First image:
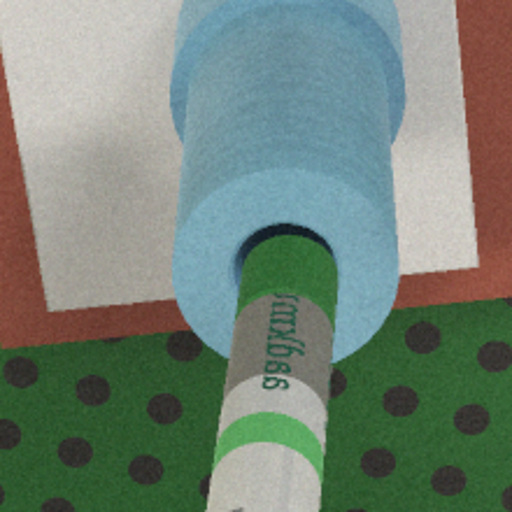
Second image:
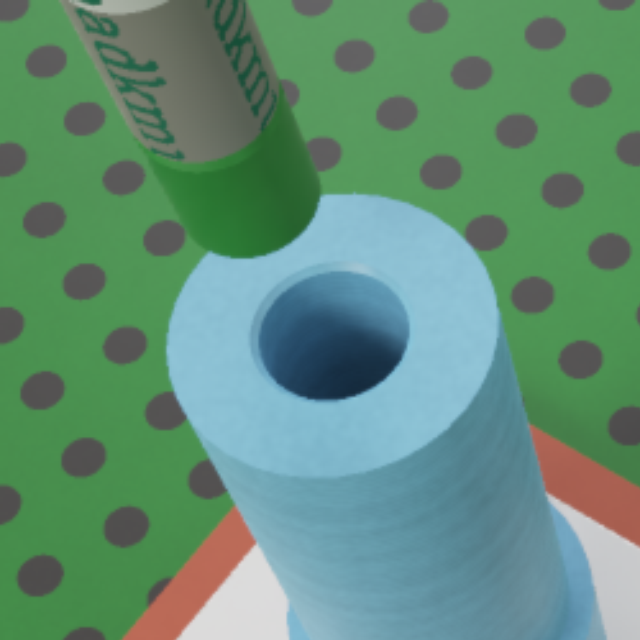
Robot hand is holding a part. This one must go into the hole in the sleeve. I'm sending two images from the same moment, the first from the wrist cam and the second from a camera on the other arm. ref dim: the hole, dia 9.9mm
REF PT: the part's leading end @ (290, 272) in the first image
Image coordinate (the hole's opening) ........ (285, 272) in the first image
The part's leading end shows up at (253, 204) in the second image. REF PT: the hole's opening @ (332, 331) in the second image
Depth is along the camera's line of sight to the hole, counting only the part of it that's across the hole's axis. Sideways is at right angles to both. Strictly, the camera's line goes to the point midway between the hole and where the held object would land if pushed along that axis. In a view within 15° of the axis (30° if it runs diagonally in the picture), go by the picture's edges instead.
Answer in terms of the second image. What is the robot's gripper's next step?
Tilt the part's back end 3.5° farther from the camera, pivoting on its leading end. Shift the part 1.6 mm right and 4.4 mm closer to the camera. Then slide it straight in.
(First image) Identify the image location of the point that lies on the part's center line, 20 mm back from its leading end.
(277, 386)
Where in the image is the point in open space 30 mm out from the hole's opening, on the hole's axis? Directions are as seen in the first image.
(283, 429)
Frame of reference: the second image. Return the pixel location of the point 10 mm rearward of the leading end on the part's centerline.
(209, 112)
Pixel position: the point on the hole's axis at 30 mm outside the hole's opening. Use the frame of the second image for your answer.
(212, 28)
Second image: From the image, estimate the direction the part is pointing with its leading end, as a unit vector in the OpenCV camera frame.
[0.02, 0.35, 0.94]
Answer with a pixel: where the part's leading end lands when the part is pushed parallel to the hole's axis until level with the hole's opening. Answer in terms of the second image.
(288, 287)
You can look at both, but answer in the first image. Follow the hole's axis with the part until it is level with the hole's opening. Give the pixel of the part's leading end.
(291, 228)
